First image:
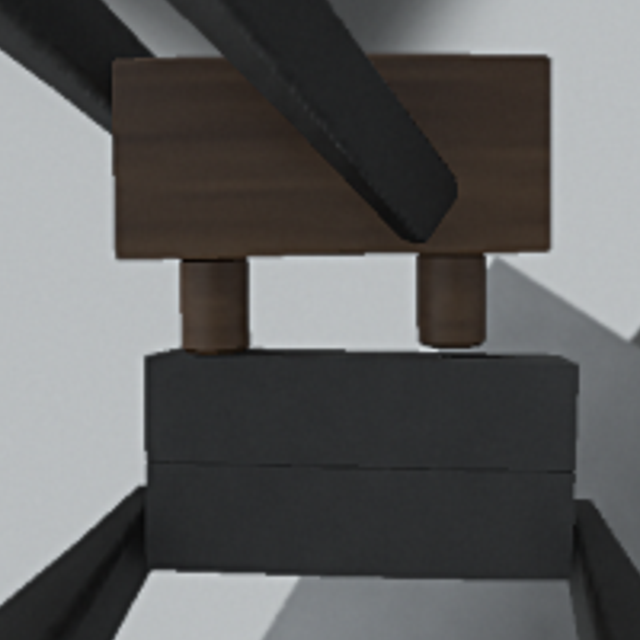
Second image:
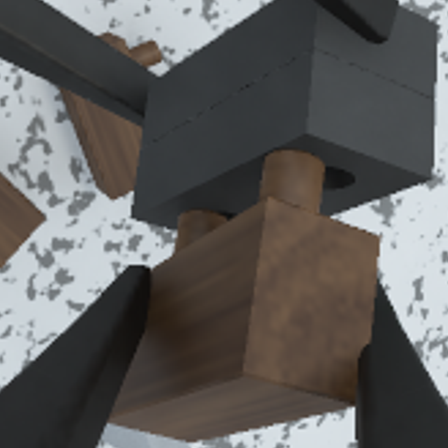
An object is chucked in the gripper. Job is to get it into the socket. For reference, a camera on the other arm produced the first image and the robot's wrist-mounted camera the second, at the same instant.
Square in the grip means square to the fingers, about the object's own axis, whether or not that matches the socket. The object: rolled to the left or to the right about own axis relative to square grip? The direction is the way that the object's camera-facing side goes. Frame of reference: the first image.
Left

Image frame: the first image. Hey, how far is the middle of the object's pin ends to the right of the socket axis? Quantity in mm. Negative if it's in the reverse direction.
-3.5

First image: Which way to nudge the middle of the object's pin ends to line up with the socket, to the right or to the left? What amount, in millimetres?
3.5 mm right

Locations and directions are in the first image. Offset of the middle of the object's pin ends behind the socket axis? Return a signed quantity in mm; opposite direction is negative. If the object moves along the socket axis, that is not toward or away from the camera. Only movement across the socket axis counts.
-5.4

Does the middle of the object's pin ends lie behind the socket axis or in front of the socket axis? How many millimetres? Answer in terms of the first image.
5.4 mm in front

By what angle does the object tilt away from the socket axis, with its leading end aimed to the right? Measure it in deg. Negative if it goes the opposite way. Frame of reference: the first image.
2

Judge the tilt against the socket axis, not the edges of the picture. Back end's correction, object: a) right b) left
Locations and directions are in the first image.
a

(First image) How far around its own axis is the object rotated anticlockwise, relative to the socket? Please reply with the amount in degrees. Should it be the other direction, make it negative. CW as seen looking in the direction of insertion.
5

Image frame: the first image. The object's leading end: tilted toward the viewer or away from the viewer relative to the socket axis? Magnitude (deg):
5° away

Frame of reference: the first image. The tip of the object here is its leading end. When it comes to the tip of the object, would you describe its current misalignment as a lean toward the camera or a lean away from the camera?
Away
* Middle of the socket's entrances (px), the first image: (365, 354)
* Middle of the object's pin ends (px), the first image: (334, 347)
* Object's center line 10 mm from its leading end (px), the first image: (332, 257)
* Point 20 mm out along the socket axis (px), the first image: (369, 181)
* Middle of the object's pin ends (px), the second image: (246, 191)
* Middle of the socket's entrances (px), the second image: (267, 200)
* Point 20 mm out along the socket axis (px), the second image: (256, 336)
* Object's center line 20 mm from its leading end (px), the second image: (225, 329)
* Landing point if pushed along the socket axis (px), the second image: (247, 184)
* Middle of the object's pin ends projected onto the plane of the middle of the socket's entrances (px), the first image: (333, 356)
